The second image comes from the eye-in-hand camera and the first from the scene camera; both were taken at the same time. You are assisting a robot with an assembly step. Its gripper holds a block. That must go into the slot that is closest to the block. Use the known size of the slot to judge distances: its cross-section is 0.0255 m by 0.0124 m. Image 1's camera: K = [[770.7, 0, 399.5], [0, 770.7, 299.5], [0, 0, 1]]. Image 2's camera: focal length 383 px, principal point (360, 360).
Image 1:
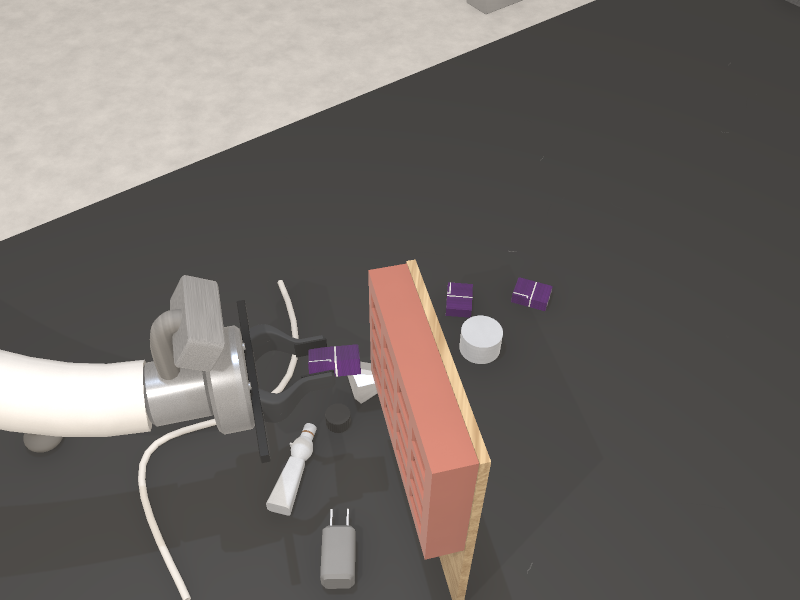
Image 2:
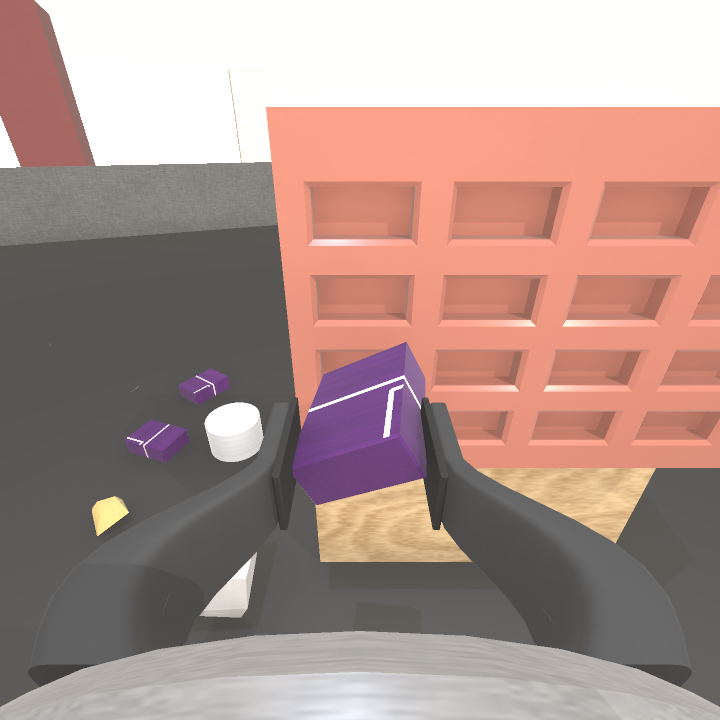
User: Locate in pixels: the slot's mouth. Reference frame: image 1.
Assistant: (376, 358)
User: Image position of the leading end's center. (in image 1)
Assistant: (359, 359)
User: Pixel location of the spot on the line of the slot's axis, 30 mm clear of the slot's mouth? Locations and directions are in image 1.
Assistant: (334, 366)
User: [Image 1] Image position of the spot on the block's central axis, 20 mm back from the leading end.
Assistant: (330, 361)
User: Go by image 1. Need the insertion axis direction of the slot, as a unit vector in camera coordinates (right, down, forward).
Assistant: [0.97, -0.18, 0.17]
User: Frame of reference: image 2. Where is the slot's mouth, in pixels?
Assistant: (362, 371)
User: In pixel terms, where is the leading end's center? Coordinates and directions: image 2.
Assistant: (373, 375)
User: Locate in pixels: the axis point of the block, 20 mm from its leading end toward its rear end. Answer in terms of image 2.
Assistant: (364, 423)
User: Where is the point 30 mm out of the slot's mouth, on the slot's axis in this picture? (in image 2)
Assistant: (362, 437)
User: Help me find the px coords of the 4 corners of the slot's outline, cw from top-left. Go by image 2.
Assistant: (319, 353), (404, 353), (402, 387), (321, 387)
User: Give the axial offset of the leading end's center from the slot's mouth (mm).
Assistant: 13
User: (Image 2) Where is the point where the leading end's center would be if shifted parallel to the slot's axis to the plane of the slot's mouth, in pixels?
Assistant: (372, 352)
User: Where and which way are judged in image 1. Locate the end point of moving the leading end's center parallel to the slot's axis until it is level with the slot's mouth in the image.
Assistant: (377, 355)
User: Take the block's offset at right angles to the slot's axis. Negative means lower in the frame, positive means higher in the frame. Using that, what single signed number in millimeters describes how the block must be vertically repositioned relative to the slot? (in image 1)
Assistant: -2 mm
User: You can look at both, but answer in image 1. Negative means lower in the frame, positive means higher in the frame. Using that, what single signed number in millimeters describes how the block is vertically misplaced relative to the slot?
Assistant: +2 mm
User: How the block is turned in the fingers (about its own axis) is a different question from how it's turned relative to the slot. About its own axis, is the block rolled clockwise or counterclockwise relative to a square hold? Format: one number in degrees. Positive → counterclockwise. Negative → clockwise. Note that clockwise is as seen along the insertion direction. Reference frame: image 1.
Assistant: 28
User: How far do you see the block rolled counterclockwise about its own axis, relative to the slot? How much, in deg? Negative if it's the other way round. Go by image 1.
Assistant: 28
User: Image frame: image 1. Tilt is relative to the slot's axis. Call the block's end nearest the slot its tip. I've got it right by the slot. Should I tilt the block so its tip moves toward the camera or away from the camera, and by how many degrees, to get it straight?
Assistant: Tip away from the camera, 6°
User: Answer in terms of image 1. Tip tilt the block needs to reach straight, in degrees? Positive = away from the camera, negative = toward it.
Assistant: +6°
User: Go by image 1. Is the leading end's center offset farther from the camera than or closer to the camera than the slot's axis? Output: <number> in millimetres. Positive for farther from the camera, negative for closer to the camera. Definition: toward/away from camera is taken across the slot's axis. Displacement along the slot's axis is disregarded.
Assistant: -7
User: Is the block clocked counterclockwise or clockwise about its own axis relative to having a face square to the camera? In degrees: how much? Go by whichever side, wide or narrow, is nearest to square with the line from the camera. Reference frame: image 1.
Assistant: 24° clockwise
